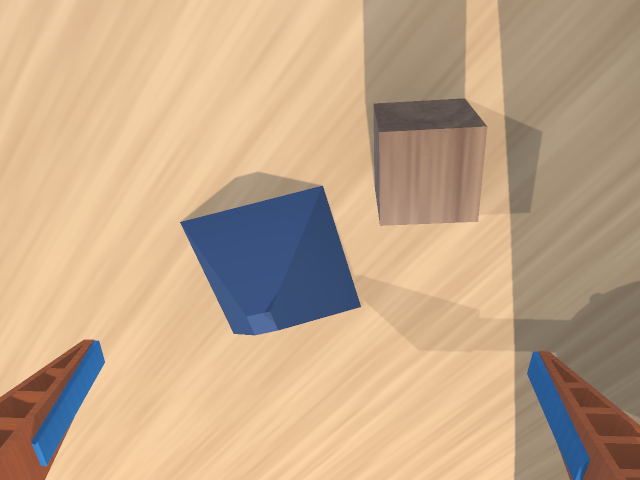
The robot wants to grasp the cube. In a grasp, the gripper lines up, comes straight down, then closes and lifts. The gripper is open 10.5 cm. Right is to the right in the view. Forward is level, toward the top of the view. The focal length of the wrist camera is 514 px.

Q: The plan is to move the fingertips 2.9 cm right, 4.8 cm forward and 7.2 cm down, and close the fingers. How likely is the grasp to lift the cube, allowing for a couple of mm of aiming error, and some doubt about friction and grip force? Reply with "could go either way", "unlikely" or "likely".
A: could go either way
